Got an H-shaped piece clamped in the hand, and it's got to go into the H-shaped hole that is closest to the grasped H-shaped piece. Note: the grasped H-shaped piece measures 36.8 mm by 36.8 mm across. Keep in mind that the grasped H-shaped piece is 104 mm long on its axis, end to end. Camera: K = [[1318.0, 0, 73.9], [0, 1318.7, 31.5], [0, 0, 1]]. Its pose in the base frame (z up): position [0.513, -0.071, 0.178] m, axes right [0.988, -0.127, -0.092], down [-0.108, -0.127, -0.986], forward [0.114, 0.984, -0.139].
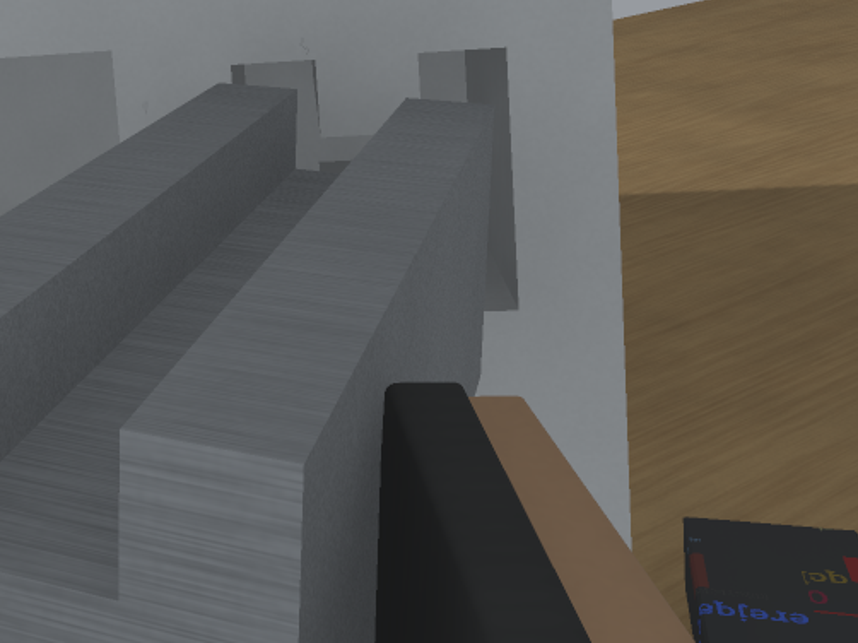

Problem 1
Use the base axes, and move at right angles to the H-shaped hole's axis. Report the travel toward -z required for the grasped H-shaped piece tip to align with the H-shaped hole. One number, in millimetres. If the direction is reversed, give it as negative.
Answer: -3
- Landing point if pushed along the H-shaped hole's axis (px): [344, 211]
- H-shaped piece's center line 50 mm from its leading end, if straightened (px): [370, 375]
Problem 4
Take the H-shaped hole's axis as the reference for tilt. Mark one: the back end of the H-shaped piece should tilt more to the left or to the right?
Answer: right
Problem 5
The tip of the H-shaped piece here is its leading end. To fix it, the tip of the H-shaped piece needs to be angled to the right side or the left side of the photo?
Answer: It needs to be angled to the left side.
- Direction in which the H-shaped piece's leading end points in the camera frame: [0.39, -0.14, 0.91]
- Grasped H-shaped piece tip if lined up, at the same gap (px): [378, 201]
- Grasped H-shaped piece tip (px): [346, 226]
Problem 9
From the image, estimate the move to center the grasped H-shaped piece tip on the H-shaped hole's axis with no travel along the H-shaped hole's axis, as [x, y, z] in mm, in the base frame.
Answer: [4.2, -1.2, 3.2]
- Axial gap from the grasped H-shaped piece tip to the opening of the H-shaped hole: 7 mm
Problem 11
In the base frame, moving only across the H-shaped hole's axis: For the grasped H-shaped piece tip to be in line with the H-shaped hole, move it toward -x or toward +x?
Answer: +x
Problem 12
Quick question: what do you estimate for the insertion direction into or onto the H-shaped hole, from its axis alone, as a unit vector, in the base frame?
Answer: [0.28, 0.96, 0.00]
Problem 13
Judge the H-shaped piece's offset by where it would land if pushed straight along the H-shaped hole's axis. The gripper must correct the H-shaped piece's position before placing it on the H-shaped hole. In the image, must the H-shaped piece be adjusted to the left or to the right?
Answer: To the right
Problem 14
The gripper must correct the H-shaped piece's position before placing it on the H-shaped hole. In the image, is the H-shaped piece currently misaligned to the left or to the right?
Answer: To the left
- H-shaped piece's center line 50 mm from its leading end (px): [245, 362]
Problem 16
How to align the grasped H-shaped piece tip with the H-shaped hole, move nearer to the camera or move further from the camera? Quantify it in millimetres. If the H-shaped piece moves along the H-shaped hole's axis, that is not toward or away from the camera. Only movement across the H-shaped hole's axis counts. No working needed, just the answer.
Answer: Nearer, 3 mm
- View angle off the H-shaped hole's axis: 16°
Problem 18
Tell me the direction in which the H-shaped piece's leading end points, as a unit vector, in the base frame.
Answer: [0.51, 0.86, -0.02]
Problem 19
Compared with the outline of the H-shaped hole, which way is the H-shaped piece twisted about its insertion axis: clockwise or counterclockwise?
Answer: It's twisted clockwise.
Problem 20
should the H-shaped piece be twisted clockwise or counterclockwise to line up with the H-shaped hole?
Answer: counterclockwise
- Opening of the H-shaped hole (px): [374, 187]
